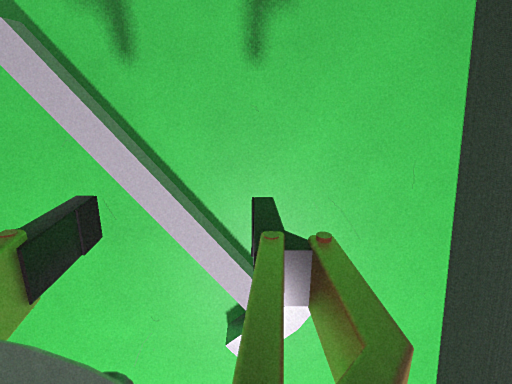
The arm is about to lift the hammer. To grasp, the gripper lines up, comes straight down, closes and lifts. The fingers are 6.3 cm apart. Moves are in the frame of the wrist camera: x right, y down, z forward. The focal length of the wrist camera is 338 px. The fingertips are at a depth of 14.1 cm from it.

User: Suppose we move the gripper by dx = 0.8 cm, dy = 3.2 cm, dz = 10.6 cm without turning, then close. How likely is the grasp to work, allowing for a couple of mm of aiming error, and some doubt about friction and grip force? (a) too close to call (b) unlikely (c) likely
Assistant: a

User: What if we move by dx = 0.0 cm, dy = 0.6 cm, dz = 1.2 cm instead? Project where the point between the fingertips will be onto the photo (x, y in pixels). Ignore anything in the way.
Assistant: (182, 228)

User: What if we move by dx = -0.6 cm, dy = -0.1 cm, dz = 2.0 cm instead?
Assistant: (172, 211)

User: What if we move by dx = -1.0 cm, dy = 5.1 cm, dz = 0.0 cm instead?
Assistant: (151, 340)

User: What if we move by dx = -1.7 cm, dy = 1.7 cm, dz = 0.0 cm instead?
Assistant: (135, 259)
